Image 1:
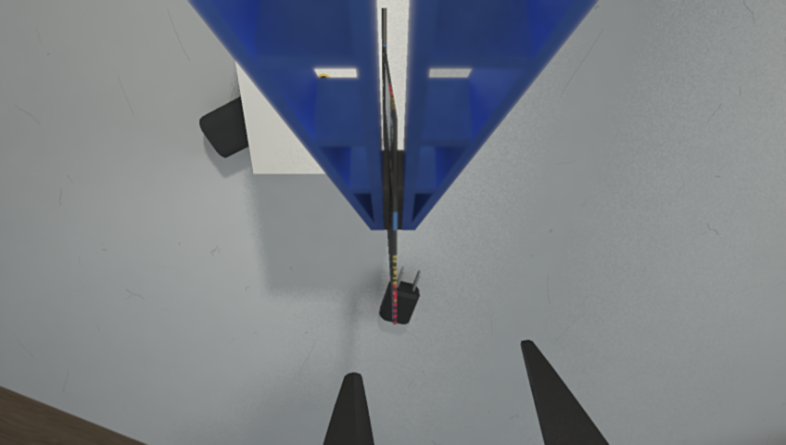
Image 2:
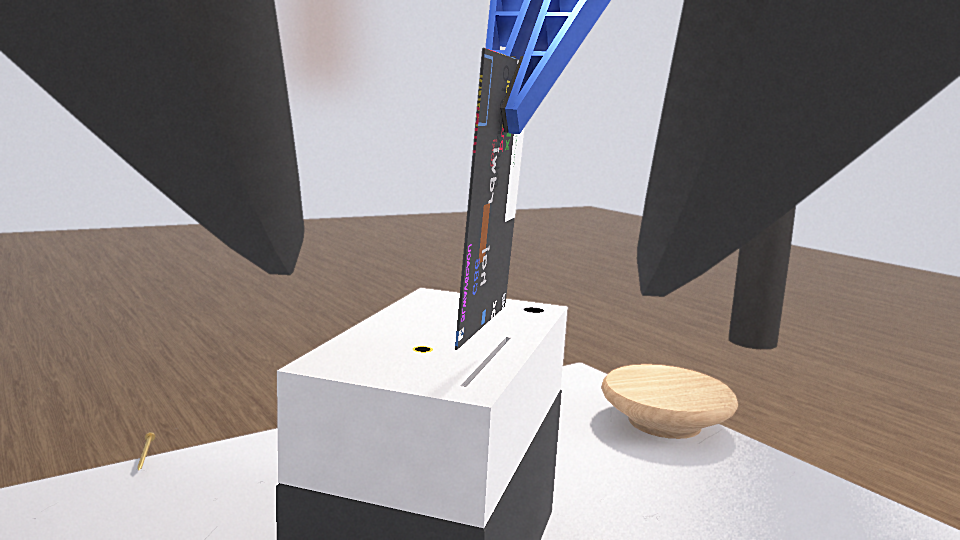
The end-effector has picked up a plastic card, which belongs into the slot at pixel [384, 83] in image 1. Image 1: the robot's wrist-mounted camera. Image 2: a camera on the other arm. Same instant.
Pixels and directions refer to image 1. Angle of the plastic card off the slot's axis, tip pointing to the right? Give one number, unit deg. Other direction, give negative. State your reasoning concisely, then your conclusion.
Tip at (384, 117)
50 mm back along its center line: (389, 170)
If it were straight, that would be at (381, 171)
The difference has a component of 7.4 px to the right
At about 3.42 px/mm, that's 7.4 / 3.42 = 2.2 mm
Its tail end leans asin(2.2 / 50) = 3° that way, so its tip points to the left
Final answer: -3

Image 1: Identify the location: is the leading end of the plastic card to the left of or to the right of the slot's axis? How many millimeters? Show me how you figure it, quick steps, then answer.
Tip at (384, 117), slot at (384, 83)
Gap along the axis ≈ 14.6 mm
Pushed straight in, it lands at (385, 106)
Its miss has a component of 1.6 px to the right
Scale that way ≈ 2.47 px/mm
Offset = 1.6 / 2.47 = 0.6 mm
Final answer: right, 0.6 mm

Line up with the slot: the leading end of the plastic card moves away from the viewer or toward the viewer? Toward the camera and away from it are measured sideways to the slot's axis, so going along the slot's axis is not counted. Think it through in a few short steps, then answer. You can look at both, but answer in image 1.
Image 1: tip at (384, 117), slot at (384, 83)
Image 2: tip at (482, 326), slot at (488, 359)
Let g be the gap along the axis, d the offset away from image 1's camera, and s the offset to the right in image 1
s ≈ 0.6 mm
In image 1 it looks 12.7 mm out along the axis: 0.24 g + 0.97 d - 0.01 s = 12.7
In image 2 it looks 10.7 mm out along the axis: 0.94 g - 0.31 d - 0.11 s = 10.7
Solving: g = 14.6 mm, d = 9.5 mm
Final answer: toward

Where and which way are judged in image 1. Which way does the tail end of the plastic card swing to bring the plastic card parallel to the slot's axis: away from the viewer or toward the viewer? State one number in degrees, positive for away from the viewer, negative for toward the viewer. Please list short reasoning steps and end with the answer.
If it were straight, the plastic card would be seen about 18° from end-on
It's seen about 18° from end-on
Its tail end leans 18 - 18 = 0°
Final answer: 0
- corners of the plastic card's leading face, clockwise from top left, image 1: (382, 47), (385, 47), (386, 178), (383, 178)
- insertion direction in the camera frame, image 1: [0.00, -0.50, 0.86]
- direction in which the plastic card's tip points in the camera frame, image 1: [-0.04, -0.50, 0.86]
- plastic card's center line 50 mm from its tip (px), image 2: (497, 175)
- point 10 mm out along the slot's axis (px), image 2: (489, 331)
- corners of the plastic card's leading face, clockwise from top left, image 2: (456, 348), (501, 307), (504, 308), (458, 349)
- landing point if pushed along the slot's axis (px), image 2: (480, 368)
